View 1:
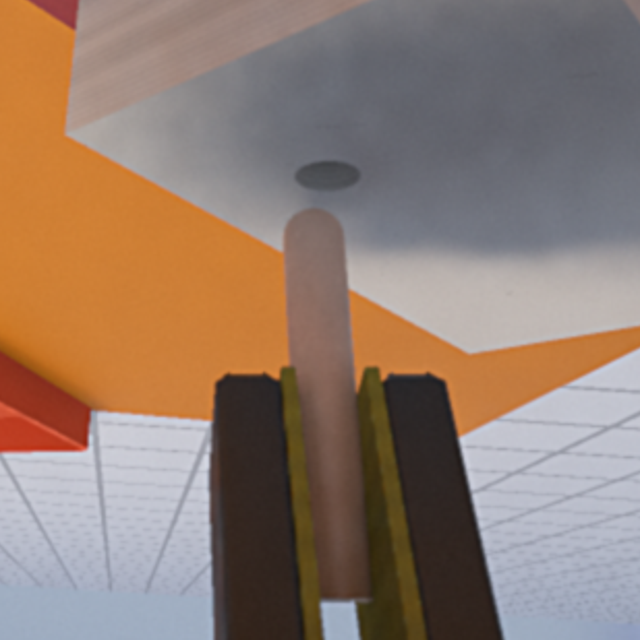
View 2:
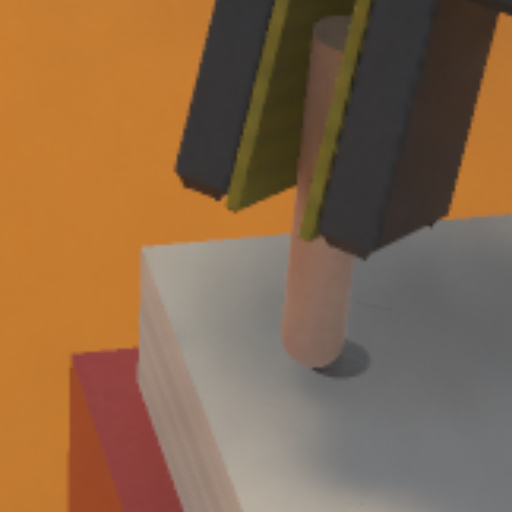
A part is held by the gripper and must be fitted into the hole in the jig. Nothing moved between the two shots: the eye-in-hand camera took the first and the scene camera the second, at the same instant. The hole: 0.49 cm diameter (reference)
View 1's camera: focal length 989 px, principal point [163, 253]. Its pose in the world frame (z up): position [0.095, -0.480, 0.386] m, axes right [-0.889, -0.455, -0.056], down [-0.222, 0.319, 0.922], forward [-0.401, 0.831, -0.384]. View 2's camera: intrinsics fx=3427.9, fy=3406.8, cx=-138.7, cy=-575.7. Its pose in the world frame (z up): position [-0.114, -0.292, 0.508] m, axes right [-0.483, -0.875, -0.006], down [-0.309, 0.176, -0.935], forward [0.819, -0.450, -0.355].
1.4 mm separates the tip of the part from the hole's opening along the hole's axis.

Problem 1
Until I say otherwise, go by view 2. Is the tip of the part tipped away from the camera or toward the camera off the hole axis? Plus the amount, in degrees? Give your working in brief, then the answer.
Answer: If it were straight, the part would be seen about 54° from end-on
It's seen about 53° from end-on
Its back end leans 54 - 53 = 1° toward the camera, so its tip points away from the camera
Answer: away, 1°
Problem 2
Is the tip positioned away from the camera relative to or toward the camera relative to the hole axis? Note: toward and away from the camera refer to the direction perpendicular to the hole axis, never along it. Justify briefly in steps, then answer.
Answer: View 2: tip at [310, 360], hole at [337, 358]
View 1: tip at [311, 211], hole at [327, 176]
Let g be the gap along the axis, d the offset away from view 2's camera, and s the offset to the right in view 2
s ≈ -2.0 mm
In view 2 it looks -0.3 mm out along the axis: 0.81 g + 0.59 d = -0.3
In view 1 it looks 2.6 mm out along the axis: 0.89 g - 0.44 d - 0.13 s = 2.6
Solving: g = 1.4 mm, d = -2.5 mm
Answer: toward
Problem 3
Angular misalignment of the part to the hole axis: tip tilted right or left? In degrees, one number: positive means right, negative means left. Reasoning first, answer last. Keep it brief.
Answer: Tip at [310, 360]
20 mm back along its center line: [335, 133]
If it were straight, that would be at [321, 127]
The difference has a component of 14.2 px right
At about 14.14 px/mm, that's 14.2 / 14.14 = 1.0 mm
Its back end leans asin(1.0 / 20) = 3° that way, so its tip points left
Answer: -3
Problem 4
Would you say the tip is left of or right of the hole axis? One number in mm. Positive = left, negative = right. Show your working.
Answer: Tip at [310, 360], hole at [337, 358]
Gap along the axis ≈ 1.4 mm
Pushed straight in, it lands at [309, 376]
Its miss has a component of 27.3 px left
Scale that way ≈ 13.65 px/mm
Offset = 27.3 / 13.65 = 2.0 mm
Answer: 2.0
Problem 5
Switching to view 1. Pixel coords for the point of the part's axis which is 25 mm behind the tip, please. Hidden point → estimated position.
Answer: [333, 547]
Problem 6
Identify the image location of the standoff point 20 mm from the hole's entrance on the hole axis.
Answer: [329, 442]
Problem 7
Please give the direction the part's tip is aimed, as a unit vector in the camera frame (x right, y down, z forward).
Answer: [0.00, -0.92, 0.38]
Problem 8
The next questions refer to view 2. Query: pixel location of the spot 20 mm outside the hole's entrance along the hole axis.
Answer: [349, 128]
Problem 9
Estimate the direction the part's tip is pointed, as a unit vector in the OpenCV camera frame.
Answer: [-0.04, 0.92, 0.39]
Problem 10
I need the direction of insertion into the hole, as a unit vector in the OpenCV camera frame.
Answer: [0.01, 0.93, 0.36]
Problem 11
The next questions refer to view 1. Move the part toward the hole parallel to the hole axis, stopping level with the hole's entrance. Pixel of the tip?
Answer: [311, 194]
